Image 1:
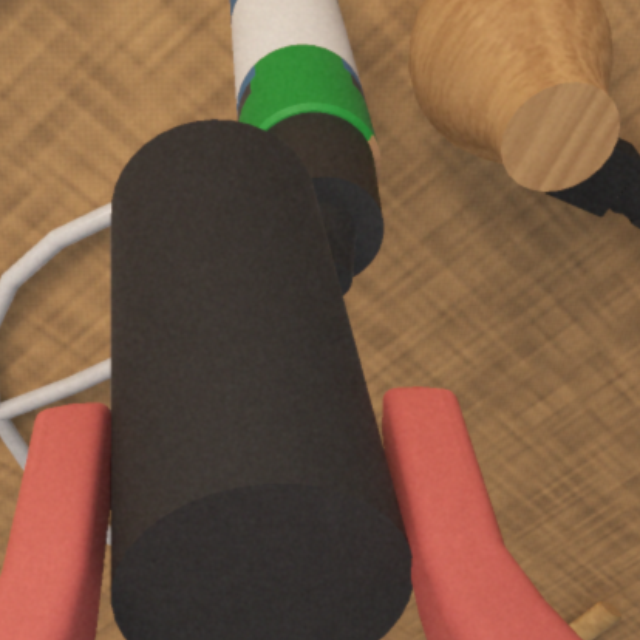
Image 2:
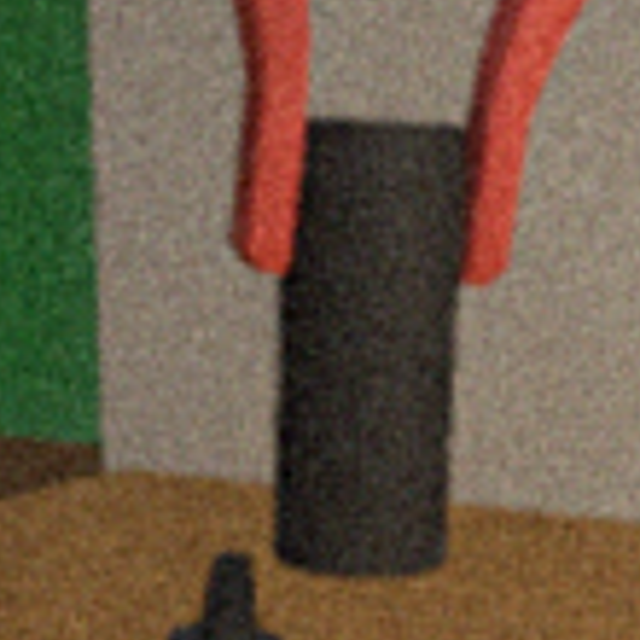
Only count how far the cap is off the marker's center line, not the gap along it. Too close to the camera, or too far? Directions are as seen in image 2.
Too close.

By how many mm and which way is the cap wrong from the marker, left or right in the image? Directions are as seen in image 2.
14 mm right

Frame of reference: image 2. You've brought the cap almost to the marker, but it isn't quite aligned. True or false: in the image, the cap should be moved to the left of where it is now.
True

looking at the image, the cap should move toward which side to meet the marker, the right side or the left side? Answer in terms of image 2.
the left side

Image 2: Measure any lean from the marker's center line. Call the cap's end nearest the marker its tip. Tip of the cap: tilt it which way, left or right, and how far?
4° to the left
